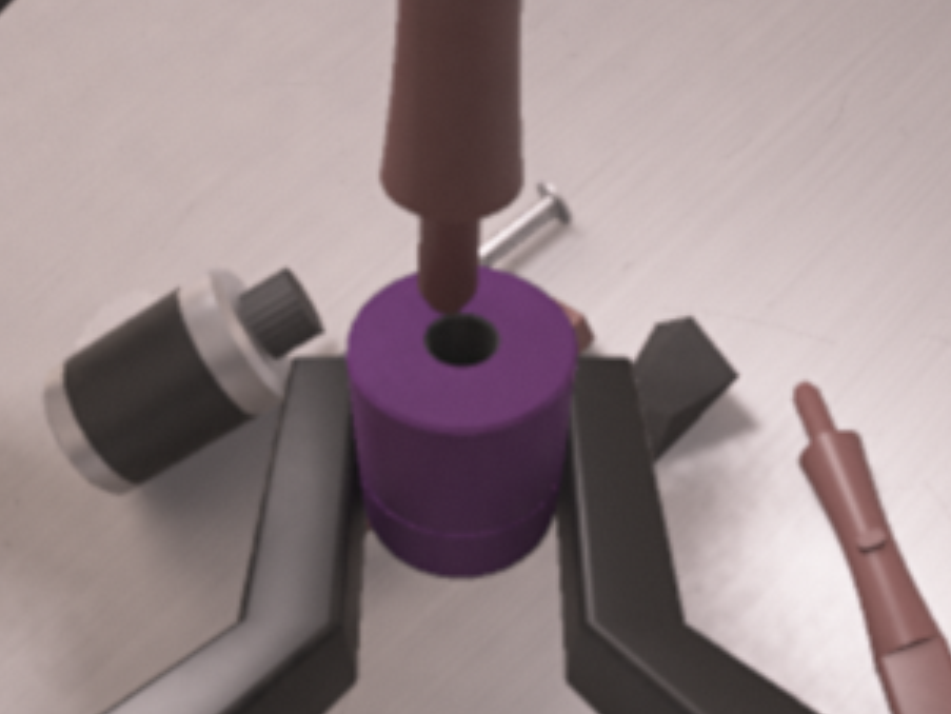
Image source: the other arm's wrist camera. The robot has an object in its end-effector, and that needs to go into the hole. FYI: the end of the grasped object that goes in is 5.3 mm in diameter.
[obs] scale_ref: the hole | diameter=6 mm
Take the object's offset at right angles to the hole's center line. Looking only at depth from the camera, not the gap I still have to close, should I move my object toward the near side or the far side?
Toward the near side.
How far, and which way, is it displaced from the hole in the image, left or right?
1.3 mm left
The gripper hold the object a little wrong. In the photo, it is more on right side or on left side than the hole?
Left side
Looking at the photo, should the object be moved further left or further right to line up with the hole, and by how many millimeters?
Further right, 1.3 mm
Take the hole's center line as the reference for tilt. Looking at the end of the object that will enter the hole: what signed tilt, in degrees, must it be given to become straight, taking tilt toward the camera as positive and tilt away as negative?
1.6°
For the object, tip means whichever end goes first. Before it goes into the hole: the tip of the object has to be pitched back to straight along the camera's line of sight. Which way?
Toward the lens
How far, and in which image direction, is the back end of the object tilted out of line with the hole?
2.0° to the right
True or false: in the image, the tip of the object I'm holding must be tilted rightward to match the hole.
True
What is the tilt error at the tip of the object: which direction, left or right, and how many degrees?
Left, 2.0°
